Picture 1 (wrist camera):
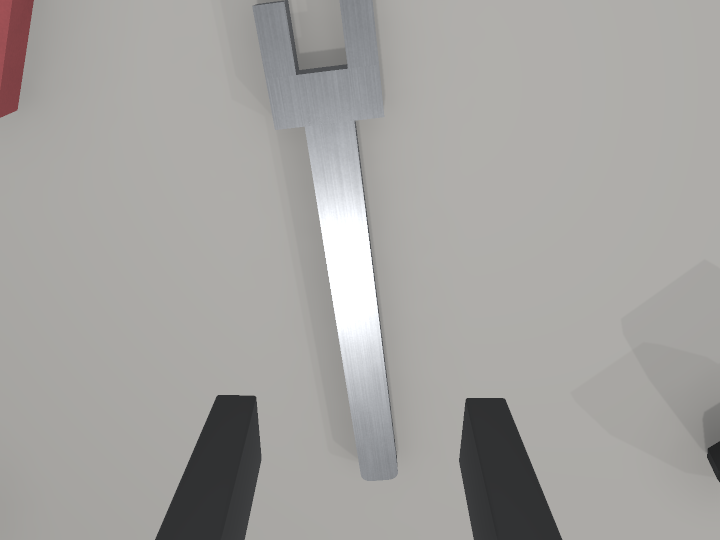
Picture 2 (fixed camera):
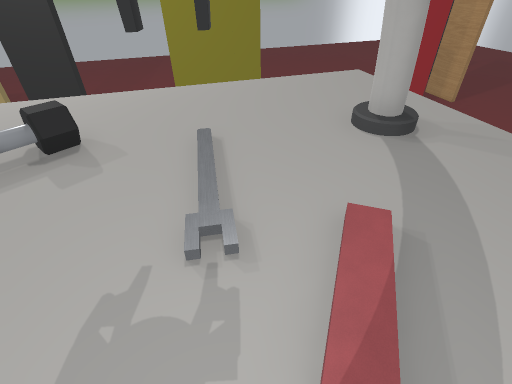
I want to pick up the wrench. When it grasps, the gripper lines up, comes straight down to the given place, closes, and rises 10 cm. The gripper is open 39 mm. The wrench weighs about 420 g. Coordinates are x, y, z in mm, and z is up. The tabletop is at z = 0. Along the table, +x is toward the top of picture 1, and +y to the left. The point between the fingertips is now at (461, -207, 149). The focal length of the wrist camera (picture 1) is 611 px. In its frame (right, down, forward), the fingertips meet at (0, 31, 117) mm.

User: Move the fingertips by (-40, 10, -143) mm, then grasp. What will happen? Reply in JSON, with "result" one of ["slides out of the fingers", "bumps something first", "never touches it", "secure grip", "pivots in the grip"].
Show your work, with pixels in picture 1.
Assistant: Open fingertips: (293, 272) and (383, 273)
Their height above the table: 6 mm
Way in: clear.
The fingers overlap it by 6 mm from their tips.
Width at the pads: 19 mm
Once gripped, the pads press on it head-on.
Weight: about 420 g
Center of mass: (349, 258), 7 mm horizontally from the middle of where it's gripped
The pads can hold that.
Answer: {"result": "secure grip"}
